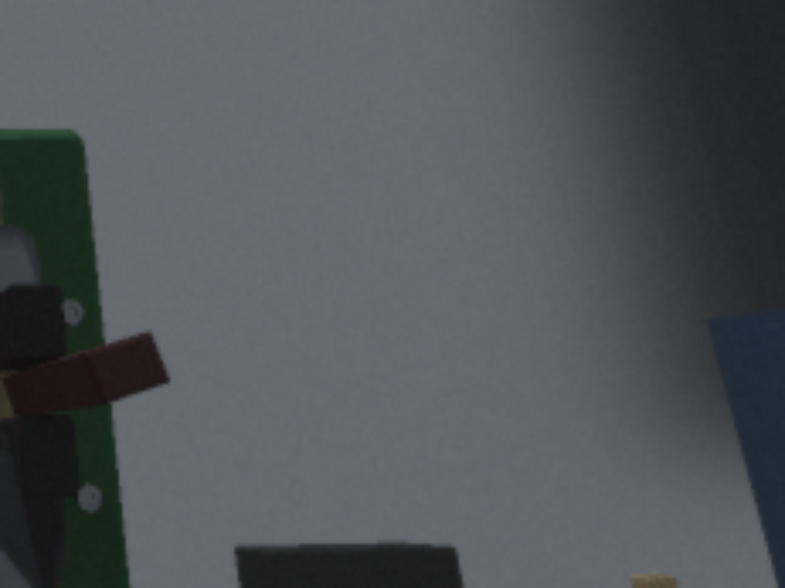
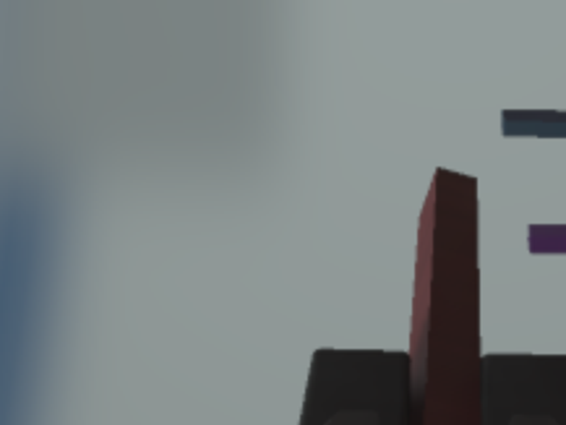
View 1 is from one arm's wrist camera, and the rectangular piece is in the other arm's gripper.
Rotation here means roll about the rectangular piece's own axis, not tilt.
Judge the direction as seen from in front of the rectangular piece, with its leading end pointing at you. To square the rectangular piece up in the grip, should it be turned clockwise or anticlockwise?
Clockwise
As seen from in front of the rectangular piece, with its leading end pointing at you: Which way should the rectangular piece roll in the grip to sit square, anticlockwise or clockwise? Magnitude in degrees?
16.2 deg clockwise
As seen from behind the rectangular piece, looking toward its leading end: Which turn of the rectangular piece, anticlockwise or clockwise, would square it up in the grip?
Anticlockwise
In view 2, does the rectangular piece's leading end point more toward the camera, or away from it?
Away
